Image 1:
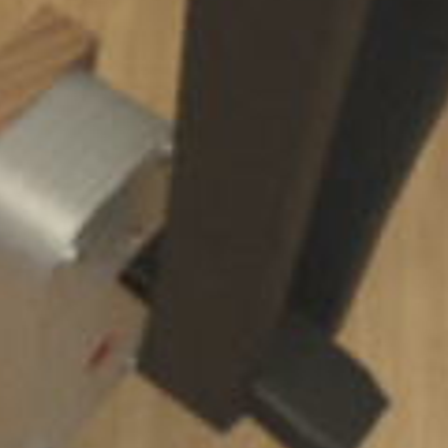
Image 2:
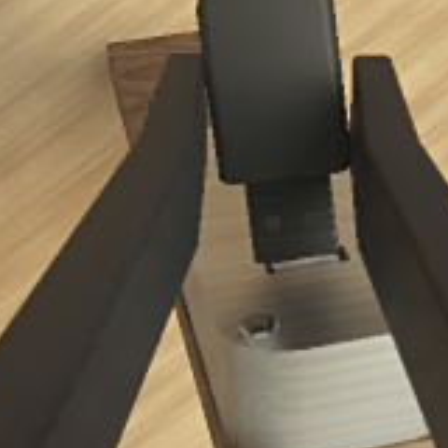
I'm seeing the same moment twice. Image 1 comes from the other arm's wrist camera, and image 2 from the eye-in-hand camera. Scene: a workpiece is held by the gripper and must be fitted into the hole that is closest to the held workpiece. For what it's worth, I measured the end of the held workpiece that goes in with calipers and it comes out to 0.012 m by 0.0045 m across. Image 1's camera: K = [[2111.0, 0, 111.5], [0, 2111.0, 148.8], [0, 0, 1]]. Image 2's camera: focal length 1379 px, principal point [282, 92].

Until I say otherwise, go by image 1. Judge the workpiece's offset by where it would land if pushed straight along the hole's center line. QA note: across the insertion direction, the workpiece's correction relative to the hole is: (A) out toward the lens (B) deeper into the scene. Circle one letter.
B
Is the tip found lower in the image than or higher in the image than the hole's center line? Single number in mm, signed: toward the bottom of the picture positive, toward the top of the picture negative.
-3
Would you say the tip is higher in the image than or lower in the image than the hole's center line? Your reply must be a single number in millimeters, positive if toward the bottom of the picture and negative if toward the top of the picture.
-3
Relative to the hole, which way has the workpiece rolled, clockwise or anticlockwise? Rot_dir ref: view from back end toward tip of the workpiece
Clockwise
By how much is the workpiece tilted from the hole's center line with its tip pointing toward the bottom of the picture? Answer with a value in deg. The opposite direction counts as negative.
-7
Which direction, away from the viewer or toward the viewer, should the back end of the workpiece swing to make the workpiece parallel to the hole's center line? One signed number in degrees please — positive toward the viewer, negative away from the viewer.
12
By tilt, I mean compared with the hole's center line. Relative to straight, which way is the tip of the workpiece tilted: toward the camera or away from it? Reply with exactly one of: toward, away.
toward
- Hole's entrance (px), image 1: [116, 257]
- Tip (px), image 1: [139, 250]
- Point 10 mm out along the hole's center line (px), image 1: [171, 294]
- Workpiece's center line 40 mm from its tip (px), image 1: [349, 426]
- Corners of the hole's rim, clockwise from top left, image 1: [142, 222], [139, 240], [90, 292], [93, 275]
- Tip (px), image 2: [297, 254]
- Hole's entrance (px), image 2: [306, 259]
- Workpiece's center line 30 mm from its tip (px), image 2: [270, 46]
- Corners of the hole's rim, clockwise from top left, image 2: [261, 258], [342, 244], [351, 260], [268, 274]
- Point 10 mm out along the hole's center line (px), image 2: [302, 198]
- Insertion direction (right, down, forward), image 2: [0.06, 0.91, 0.42]
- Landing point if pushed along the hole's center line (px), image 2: [298, 270]
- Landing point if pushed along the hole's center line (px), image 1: [125, 240]
